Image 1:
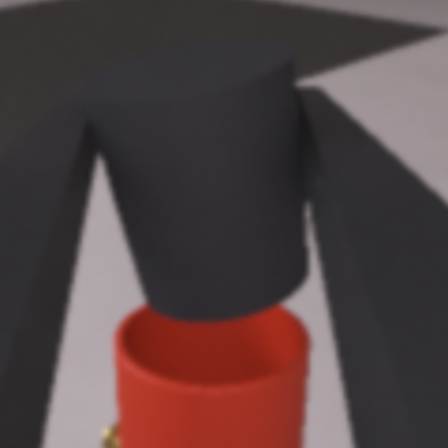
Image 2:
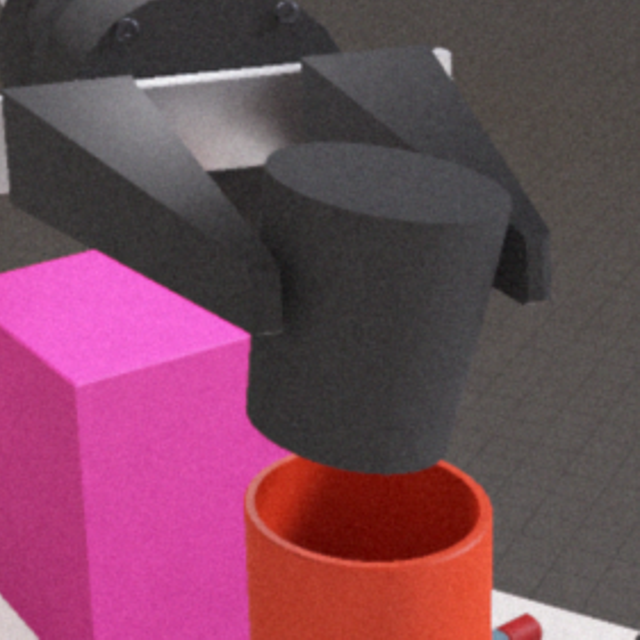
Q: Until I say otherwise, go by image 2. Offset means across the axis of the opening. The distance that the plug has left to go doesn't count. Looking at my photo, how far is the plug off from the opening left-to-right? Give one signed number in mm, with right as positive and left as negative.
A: -2.7 mm
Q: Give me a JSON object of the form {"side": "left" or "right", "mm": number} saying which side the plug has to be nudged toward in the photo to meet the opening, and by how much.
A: {"side": "right", "mm": 2.7}
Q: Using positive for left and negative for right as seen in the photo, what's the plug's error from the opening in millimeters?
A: +2.7 mm
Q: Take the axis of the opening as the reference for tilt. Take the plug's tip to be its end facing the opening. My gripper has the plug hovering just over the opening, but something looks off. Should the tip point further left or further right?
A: Further right.
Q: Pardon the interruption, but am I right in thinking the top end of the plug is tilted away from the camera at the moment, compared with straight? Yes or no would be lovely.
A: Yes
